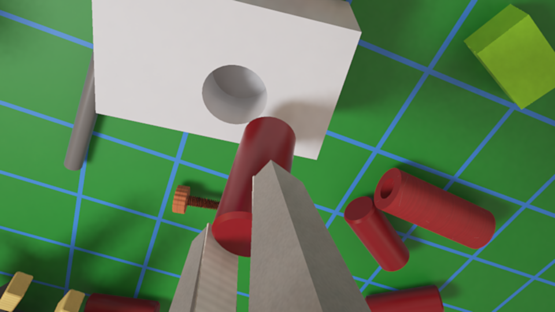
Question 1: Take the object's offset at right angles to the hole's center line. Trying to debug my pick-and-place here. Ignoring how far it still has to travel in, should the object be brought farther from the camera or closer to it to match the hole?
Closer
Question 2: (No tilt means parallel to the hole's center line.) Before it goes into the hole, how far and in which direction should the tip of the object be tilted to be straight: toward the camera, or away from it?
6° away from the camera
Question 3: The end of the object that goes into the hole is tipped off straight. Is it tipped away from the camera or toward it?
toward
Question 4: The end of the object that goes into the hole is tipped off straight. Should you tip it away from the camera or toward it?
away
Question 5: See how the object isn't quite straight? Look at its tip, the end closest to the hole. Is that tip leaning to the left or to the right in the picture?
Right
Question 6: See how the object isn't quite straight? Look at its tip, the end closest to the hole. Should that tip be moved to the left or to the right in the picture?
Left
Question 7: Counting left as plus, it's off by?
-14.7 mm
